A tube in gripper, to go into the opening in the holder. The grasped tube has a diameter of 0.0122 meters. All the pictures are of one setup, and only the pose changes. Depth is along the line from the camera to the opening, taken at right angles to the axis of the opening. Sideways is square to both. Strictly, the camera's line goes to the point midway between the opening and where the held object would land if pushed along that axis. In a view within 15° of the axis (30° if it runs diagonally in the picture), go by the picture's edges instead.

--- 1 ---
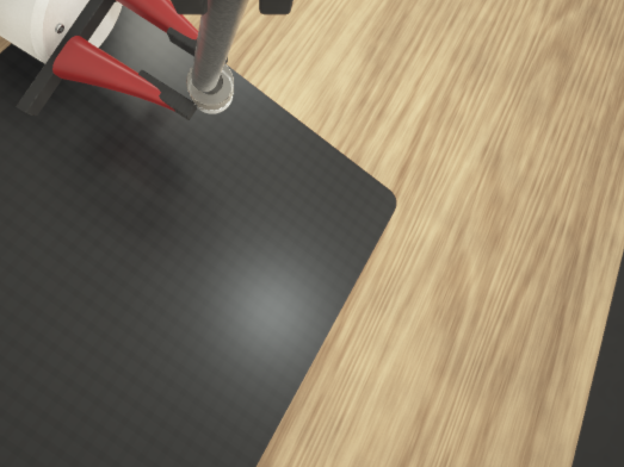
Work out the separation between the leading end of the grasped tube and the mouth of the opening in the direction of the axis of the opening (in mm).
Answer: 8.1

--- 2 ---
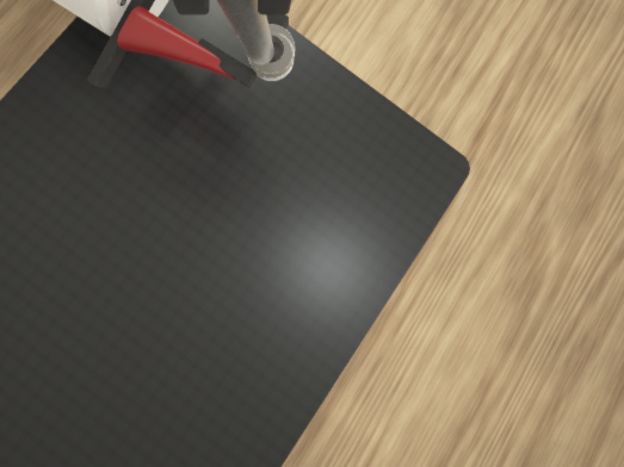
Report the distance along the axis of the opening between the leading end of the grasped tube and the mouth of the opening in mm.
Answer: Hard to tell from nearly end-on: roughly 0 to 13 mm. A look from the side would settle it.

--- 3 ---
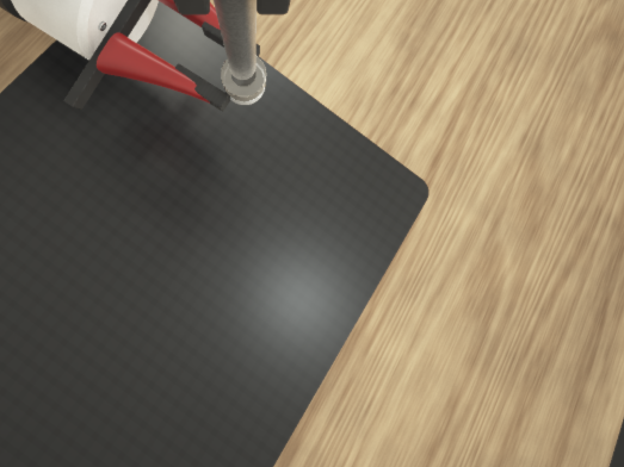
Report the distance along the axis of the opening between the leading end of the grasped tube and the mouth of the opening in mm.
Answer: Hard to tell from nearly end-on: roughly 4 to 25 mm. A look from the side would settle it.

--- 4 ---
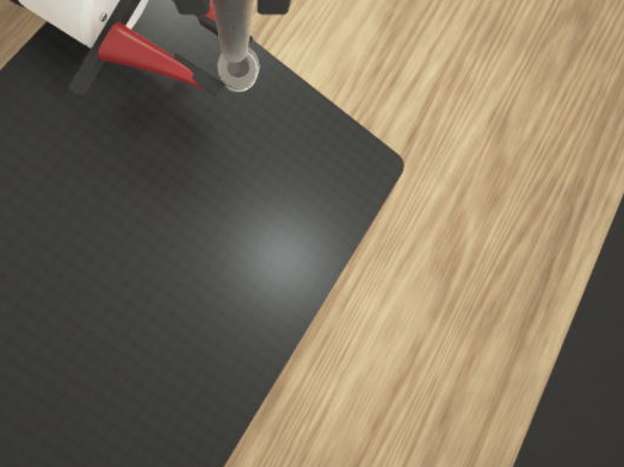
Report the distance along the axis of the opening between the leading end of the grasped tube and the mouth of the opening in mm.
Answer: Hard to tell from nearly end-on: roughly 19 to 41 mm. A look from the side would settle it.

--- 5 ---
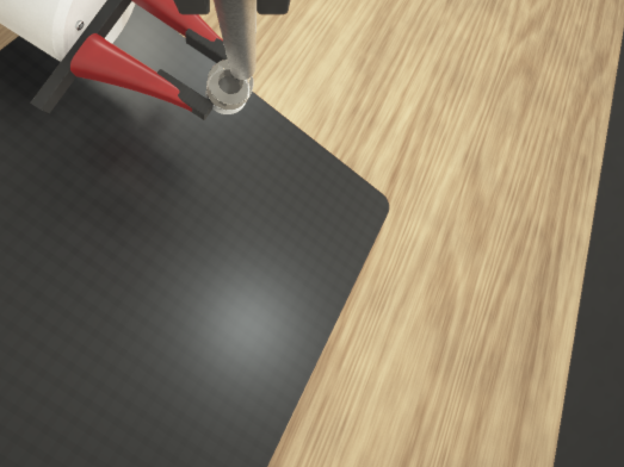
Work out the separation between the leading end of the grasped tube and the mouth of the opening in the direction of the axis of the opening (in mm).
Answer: 11.8

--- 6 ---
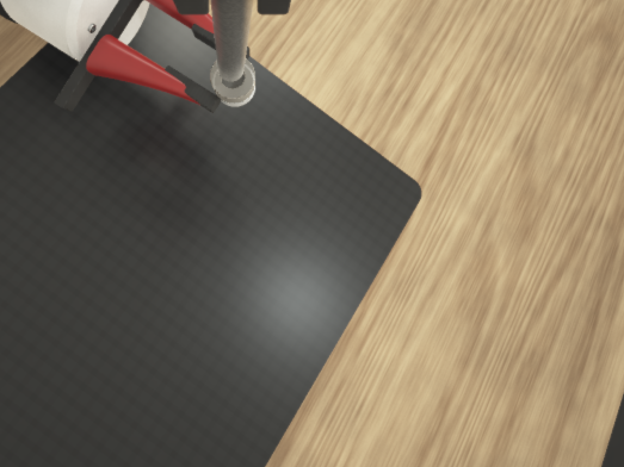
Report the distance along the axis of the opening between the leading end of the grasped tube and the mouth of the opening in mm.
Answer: Hard to tell from nearly end-on: roughly 5 to 25 mm. A look from the side would settle it.

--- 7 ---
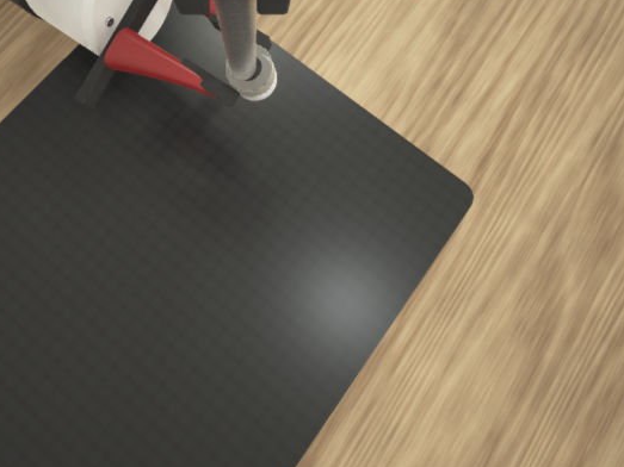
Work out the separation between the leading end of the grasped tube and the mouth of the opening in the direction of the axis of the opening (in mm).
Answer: 1.0
